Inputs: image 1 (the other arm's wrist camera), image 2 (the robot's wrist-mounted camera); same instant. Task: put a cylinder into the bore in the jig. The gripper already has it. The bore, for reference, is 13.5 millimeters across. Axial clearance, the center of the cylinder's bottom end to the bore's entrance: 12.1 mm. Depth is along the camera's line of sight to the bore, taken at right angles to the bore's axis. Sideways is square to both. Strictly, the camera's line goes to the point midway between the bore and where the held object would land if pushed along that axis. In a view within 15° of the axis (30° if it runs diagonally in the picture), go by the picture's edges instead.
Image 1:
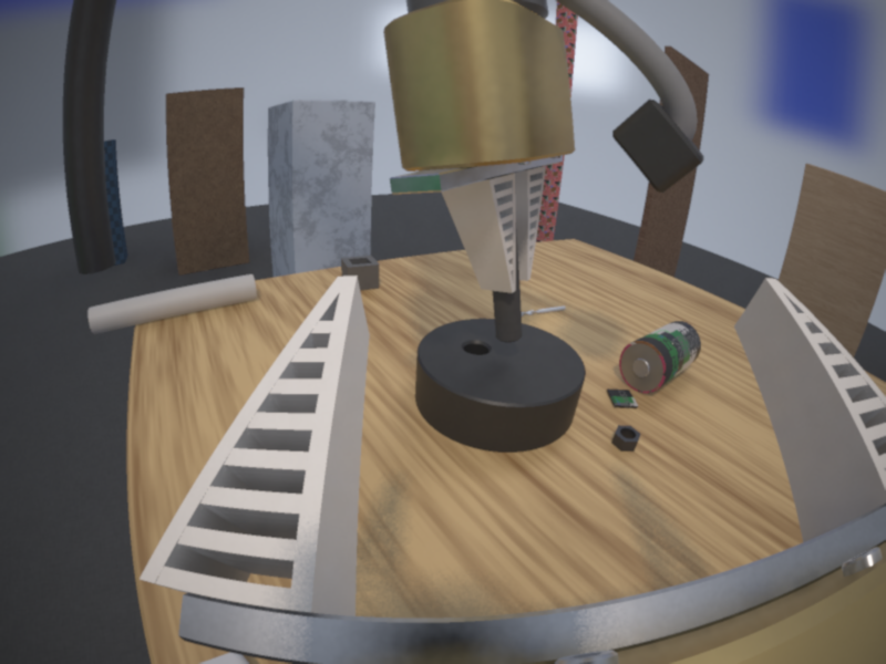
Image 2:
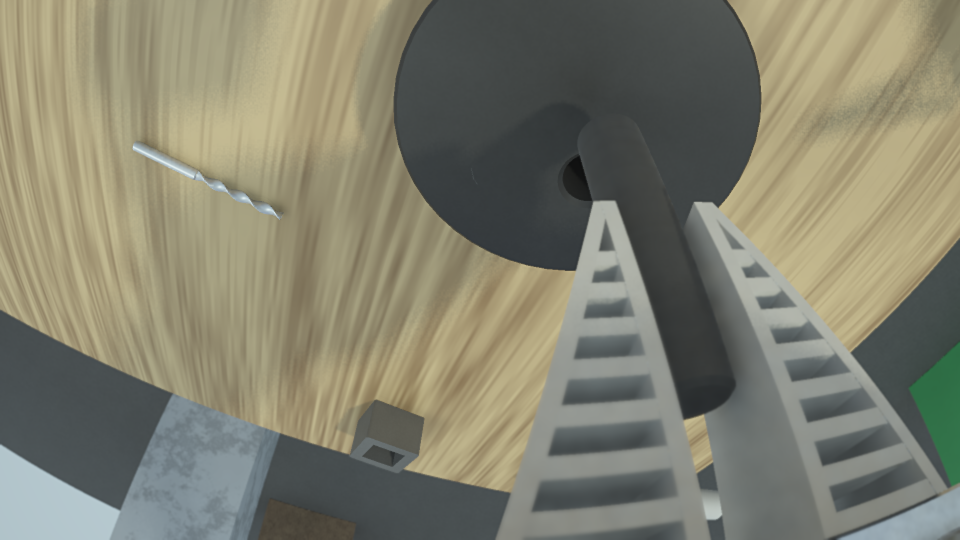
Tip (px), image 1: (509, 337)
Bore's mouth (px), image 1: (476, 347)
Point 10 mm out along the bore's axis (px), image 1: (478, 330)
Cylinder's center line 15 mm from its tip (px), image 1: (507, 308)
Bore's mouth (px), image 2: (590, 180)
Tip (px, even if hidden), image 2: (608, 138)
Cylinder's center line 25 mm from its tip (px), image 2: (639, 226)
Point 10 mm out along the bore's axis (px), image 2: (596, 203)
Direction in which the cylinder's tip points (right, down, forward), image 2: [-0.03, -0.77, 0.63]
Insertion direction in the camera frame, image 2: [0.06, -0.65, 0.76]
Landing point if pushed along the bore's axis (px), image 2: (599, 115)
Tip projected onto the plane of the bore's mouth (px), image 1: (505, 358)

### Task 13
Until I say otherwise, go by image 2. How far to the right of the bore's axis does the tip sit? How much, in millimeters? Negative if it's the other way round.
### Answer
+6.5

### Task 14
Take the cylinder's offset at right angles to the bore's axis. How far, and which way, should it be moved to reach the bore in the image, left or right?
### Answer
6.5 mm left

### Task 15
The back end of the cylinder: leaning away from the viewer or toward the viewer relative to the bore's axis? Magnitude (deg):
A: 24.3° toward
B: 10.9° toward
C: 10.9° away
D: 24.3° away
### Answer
C

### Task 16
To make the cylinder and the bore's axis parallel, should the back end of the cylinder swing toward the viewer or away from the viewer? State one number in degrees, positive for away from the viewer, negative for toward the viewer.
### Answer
-10.9

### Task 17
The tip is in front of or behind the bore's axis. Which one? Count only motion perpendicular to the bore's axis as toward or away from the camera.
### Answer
In front

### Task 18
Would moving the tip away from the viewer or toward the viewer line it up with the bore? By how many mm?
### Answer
Away, 15.9 mm
